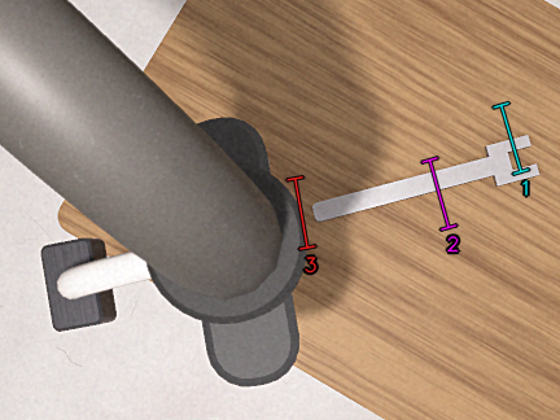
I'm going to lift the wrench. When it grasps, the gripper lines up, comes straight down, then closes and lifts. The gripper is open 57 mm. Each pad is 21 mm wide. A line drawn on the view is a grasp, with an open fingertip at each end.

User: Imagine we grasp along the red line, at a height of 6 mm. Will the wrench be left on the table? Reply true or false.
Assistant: true
